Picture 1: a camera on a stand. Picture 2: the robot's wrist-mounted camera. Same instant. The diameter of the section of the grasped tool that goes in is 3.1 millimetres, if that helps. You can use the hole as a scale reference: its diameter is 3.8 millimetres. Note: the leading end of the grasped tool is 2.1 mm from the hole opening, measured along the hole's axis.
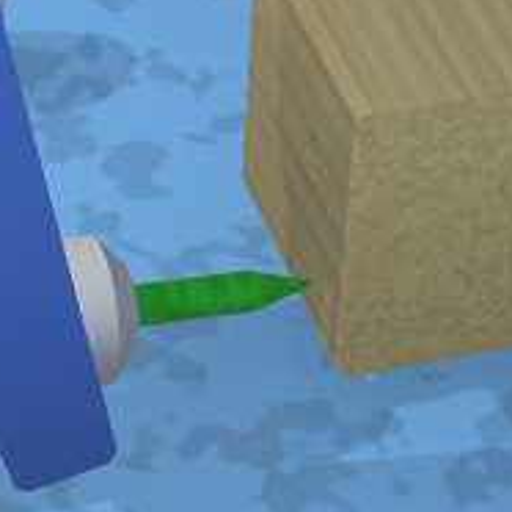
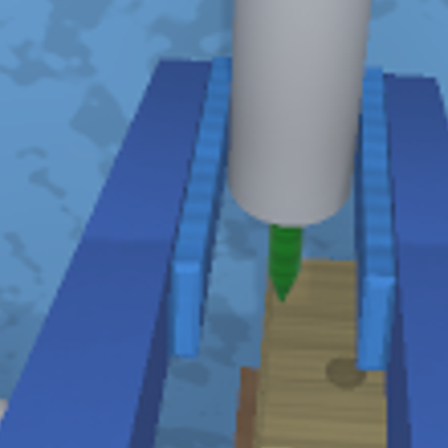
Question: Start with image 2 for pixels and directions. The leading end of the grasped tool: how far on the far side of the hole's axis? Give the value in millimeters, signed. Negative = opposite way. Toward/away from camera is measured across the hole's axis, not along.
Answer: 6
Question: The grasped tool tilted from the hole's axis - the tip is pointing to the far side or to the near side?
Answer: far side
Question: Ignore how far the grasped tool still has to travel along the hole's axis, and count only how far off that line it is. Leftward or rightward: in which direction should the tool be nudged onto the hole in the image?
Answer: Rightward
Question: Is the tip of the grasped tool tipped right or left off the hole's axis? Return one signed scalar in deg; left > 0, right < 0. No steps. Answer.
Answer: 1
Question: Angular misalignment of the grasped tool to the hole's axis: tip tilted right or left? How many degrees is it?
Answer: left, 1°
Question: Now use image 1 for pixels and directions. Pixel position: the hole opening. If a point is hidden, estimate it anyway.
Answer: (315, 158)
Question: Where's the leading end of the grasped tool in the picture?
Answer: (310, 283)
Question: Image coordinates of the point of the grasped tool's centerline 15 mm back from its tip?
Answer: (112, 308)
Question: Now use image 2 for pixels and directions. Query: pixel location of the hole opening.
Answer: (345, 372)
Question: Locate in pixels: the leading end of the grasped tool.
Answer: (281, 300)
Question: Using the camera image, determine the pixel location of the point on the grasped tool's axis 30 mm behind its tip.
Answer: (298, 57)
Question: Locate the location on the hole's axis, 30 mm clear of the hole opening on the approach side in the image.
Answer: (370, 119)
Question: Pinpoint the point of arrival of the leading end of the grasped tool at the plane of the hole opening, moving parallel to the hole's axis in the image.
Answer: (280, 316)
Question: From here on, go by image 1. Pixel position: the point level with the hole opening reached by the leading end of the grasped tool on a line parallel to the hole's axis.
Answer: (336, 278)
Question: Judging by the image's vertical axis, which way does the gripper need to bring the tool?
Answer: Up
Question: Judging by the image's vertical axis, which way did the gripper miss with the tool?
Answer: Down
